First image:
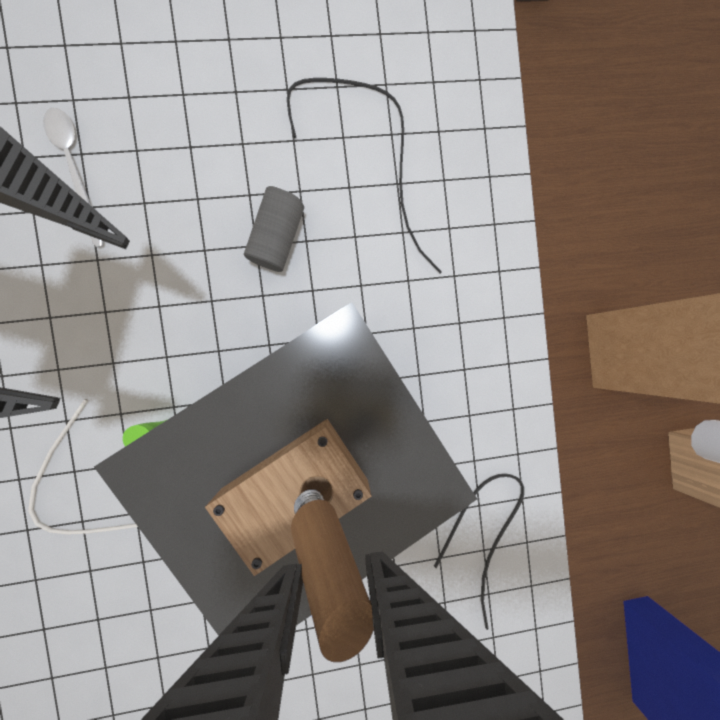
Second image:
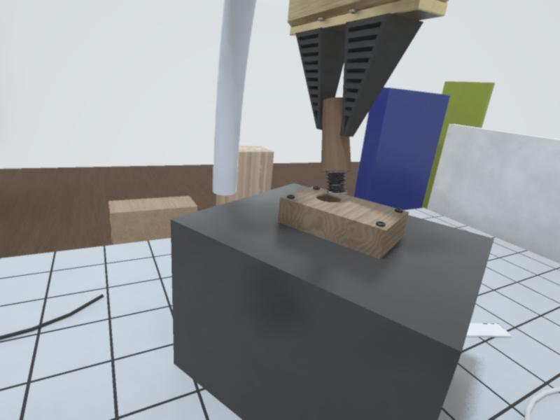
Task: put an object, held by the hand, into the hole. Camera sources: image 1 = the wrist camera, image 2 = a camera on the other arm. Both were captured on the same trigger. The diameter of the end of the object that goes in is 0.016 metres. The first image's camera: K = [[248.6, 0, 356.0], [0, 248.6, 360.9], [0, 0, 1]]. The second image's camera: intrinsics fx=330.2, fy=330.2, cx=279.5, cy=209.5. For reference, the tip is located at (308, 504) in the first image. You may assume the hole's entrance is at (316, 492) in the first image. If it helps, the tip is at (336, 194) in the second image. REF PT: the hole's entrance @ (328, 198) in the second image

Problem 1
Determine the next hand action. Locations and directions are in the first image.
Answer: Swing the object's back end 16° left and 4° away from the camera, pivoting on its tip. Shift the object 3.1 mm right and 4.3 mm towards the camera. Then guide it straight in.
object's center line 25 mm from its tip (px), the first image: (318, 535)
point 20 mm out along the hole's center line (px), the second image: (332, 171)
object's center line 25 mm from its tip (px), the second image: (335, 158)
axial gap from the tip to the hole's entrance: 4.3 mm
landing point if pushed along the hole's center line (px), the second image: (335, 199)
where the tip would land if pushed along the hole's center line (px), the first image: (309, 499)
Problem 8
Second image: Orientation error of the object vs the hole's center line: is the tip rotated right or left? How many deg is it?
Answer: 9° right
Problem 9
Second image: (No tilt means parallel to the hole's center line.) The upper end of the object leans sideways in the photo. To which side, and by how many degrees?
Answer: Left, 9°
